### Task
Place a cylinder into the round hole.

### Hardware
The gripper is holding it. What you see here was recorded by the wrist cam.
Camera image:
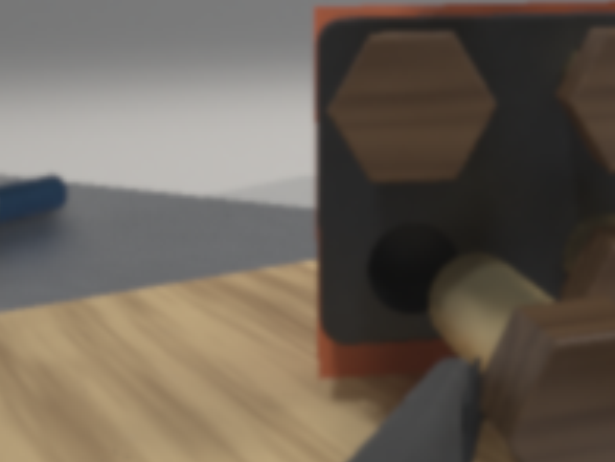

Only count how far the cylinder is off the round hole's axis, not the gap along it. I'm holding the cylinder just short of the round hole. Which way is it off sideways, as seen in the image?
Right.
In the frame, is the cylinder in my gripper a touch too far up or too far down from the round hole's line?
down
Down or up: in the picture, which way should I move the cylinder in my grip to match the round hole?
up
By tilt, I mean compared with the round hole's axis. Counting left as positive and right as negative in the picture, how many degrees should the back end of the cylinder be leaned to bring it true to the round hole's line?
11.4°
